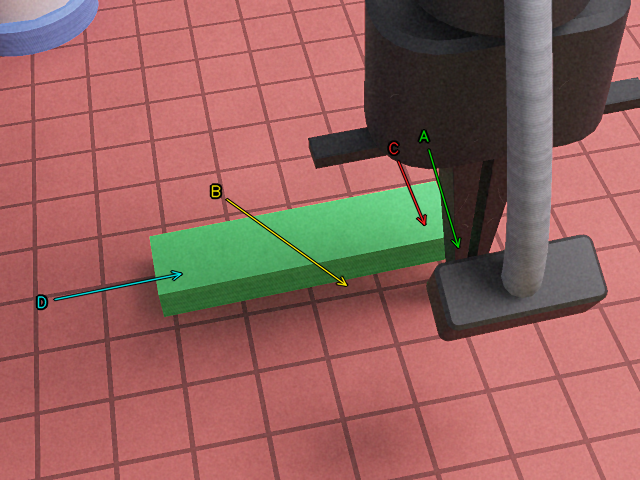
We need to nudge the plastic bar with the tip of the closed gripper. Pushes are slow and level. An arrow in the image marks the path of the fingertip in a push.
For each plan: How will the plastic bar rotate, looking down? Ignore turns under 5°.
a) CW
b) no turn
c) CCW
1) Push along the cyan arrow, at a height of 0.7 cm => b
